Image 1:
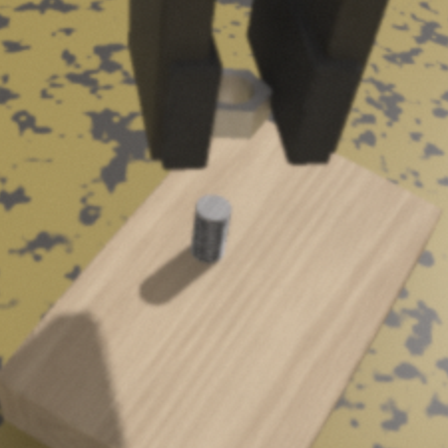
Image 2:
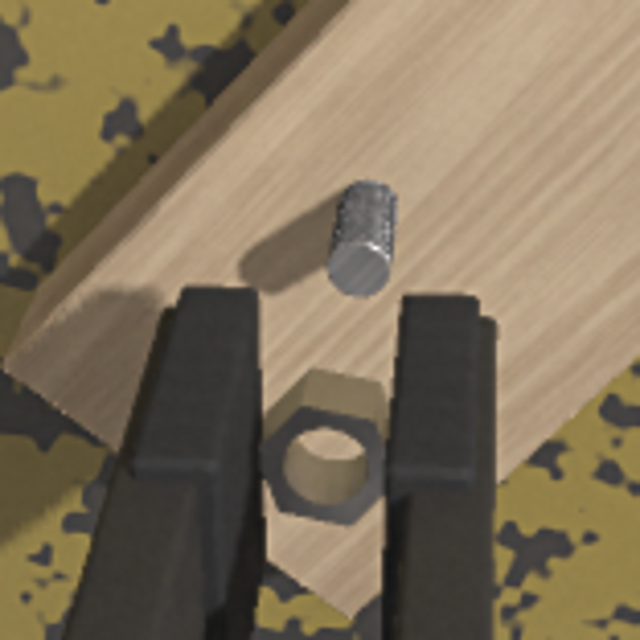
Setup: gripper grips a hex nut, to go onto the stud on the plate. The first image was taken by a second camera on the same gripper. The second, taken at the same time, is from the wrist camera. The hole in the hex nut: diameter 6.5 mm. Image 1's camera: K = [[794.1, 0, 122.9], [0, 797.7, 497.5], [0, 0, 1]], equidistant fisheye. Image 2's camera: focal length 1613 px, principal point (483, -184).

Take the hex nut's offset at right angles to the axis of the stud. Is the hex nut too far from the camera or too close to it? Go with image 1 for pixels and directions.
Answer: Too close to the camera, by 1 mm.
